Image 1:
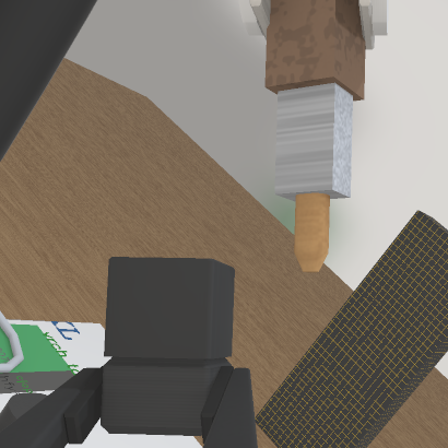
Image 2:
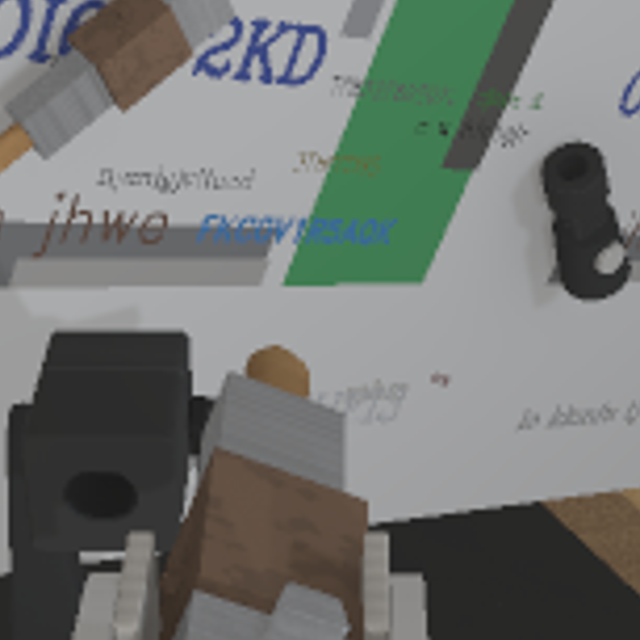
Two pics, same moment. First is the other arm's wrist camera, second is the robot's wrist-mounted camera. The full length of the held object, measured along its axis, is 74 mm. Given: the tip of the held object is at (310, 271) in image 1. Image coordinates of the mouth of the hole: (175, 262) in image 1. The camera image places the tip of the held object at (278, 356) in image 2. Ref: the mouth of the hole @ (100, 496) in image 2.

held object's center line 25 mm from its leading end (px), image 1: (314, 151)
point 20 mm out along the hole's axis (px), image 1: (180, 152)
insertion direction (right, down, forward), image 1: [-0.02, 1.00, -0.08]
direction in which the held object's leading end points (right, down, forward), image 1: [-0.02, 1.00, -0.08]
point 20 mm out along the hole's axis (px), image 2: (80, 589)
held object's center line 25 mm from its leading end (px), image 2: (270, 467)
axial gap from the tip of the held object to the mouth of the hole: 0.5 mm
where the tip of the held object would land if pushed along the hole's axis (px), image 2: (278, 354)
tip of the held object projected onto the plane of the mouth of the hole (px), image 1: (310, 274)
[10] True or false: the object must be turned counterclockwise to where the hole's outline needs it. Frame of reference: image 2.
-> True
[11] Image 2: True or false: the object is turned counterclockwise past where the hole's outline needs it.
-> False
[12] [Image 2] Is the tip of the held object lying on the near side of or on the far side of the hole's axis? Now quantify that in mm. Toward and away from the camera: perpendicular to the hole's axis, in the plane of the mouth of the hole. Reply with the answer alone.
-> 22.6 mm to the near side
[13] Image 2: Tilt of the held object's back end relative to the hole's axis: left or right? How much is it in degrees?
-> 0°
